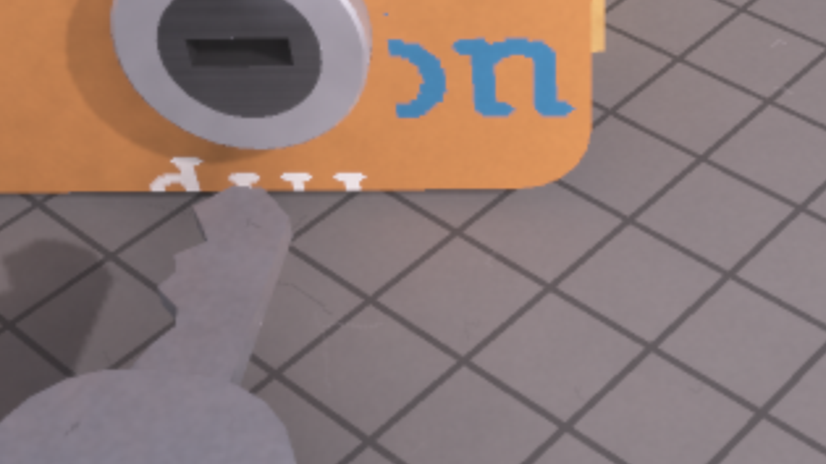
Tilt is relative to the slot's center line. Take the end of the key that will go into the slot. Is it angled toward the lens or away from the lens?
Toward the lens
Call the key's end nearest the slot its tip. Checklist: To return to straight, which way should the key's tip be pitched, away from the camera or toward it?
The tip should be pitched 3° away from the camera.
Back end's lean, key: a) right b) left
b
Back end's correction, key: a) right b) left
a
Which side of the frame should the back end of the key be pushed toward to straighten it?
Right
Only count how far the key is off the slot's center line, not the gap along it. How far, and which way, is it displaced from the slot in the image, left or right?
4 mm right
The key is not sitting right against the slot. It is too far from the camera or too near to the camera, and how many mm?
Too far from the camera, by 3 mm.
